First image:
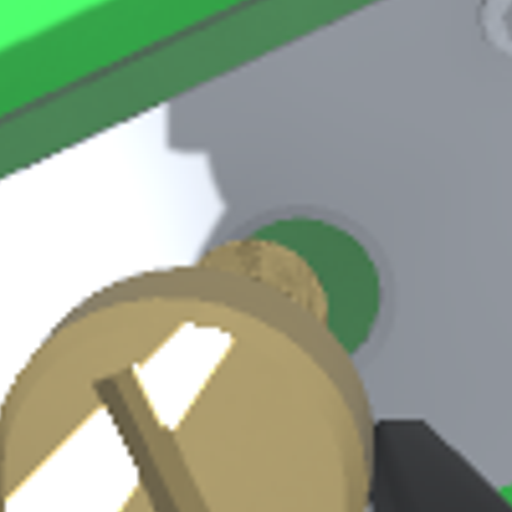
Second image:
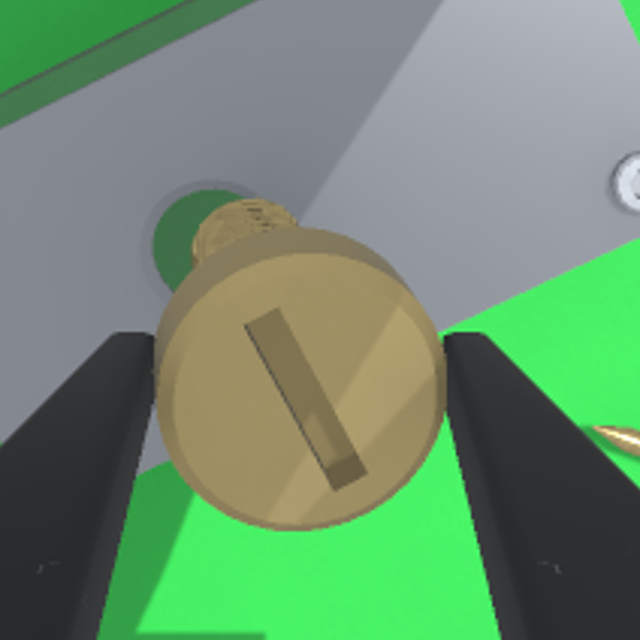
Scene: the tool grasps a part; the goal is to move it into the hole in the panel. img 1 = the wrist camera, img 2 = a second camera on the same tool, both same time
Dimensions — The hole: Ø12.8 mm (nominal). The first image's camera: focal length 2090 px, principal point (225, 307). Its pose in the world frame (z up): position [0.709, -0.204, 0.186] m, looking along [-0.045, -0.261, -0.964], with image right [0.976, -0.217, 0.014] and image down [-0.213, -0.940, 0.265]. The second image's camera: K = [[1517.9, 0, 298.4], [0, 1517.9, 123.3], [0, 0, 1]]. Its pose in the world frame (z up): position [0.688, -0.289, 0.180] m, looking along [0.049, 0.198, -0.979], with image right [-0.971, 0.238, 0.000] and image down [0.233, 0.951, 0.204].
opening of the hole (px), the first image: (299, 300)
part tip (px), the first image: (253, 310)
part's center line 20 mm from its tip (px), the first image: (218, 388)
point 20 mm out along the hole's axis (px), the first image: (313, 376)
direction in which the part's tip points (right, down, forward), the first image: [0.13, -0.26, 0.96]
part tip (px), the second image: (248, 252)
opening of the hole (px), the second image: (213, 251)
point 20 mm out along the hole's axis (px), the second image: (200, 314)
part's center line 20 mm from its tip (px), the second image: (273, 315)
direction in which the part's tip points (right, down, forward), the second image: [-0.14, -0.20, 0.97]
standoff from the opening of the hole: 1.8 mm
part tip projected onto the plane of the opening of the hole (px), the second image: (248, 247)
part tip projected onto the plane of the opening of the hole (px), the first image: (252, 304)
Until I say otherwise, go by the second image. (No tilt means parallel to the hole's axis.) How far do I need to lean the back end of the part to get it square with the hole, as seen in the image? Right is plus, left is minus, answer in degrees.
-8°
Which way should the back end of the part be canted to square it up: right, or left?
It should be canted left.
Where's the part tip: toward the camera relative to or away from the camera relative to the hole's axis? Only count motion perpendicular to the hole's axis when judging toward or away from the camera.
toward
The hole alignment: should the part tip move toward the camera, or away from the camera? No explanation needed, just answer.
away
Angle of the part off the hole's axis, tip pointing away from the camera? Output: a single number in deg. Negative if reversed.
+1
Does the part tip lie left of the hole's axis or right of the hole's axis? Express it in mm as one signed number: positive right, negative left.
+3.6
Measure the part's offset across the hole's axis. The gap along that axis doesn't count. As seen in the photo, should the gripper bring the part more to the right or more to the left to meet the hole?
It should bring it more to the left.
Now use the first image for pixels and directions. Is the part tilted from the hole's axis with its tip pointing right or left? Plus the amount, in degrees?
right, 8°
